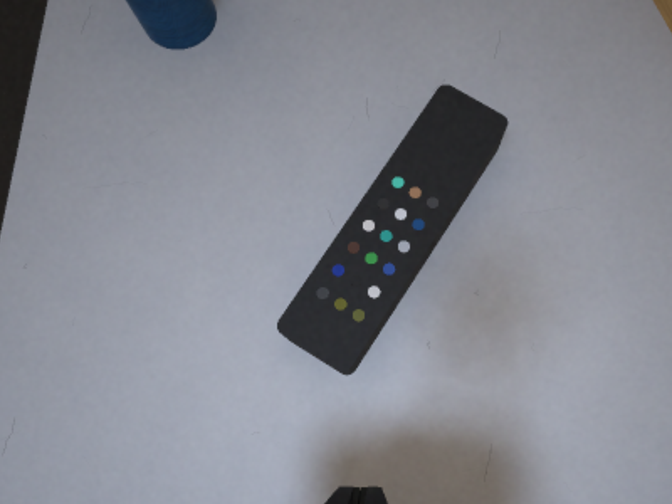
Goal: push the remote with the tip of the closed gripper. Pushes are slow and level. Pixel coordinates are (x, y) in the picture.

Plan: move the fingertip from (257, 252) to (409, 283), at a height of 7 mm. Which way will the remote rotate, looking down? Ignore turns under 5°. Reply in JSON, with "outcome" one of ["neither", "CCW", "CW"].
{"outcome": "CCW"}
